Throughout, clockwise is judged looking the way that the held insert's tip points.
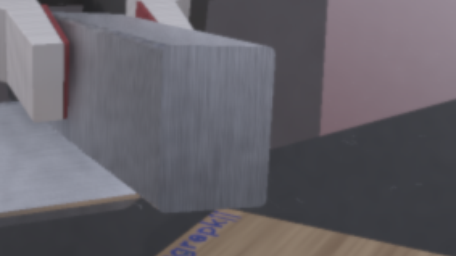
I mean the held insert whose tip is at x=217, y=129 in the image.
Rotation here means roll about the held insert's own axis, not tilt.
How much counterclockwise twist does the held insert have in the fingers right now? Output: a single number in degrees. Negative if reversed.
5
